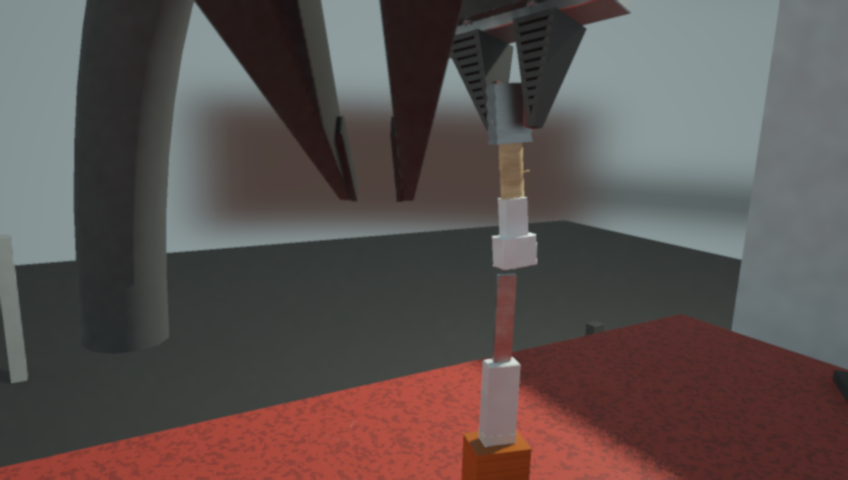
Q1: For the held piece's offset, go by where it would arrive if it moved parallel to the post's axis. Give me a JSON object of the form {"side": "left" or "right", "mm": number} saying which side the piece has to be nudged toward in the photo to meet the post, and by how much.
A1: {"side": "left", "mm": 3.7}
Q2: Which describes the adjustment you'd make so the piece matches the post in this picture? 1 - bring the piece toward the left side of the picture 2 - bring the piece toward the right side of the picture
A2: 1
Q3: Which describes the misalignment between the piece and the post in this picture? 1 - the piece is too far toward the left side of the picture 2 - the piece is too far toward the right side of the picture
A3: 2
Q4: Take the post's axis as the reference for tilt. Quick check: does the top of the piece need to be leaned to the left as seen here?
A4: No.
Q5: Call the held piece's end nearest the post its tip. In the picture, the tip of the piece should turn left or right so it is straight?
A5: left
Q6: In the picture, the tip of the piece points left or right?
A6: right
